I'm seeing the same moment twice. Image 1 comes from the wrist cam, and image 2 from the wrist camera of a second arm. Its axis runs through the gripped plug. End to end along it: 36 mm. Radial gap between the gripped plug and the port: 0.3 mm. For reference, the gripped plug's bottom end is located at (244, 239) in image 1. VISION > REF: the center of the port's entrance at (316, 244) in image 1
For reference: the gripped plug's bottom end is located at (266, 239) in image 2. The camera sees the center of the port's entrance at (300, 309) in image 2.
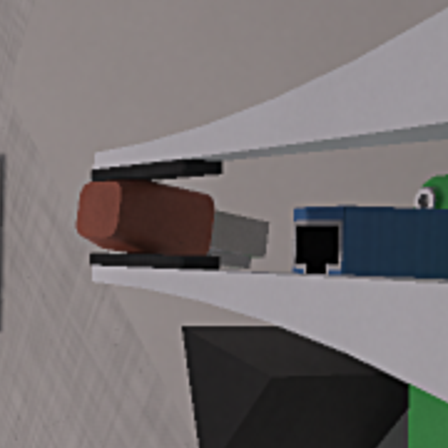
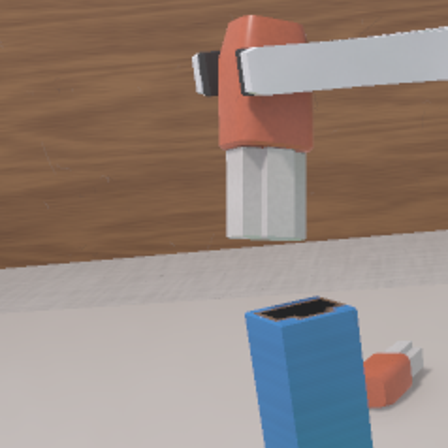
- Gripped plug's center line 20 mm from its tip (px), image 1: (166, 223)
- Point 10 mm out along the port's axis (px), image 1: (272, 243)
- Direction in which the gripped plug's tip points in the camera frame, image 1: [0.83, 0.12, 0.54]
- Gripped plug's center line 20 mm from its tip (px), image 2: (266, 120)
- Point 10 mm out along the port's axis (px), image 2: (292, 253)
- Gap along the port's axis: 0.0132 m
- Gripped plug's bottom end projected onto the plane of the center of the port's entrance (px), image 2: (277, 313)
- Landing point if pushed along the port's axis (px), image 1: (302, 240)

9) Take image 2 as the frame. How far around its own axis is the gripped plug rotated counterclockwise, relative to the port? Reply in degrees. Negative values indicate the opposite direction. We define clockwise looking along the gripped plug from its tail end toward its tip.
0

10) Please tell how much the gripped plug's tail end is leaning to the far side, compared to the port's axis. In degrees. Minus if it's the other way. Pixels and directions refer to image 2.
12

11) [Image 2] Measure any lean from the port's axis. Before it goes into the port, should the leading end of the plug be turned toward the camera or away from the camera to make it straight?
away

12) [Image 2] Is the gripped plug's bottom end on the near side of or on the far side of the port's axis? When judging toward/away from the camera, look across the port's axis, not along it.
Near side

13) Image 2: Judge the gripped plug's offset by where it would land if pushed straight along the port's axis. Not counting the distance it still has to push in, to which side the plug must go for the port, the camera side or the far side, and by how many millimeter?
To the far side, 1.2 mm.

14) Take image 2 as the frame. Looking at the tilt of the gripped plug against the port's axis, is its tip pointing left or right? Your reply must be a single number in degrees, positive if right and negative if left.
-8

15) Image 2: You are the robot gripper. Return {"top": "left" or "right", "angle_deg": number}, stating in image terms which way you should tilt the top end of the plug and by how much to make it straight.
{"top": "left", "angle_deg": 8}

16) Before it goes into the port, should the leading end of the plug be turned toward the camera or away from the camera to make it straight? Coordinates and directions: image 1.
toward

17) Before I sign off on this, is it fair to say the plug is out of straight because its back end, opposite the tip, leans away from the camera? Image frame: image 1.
No
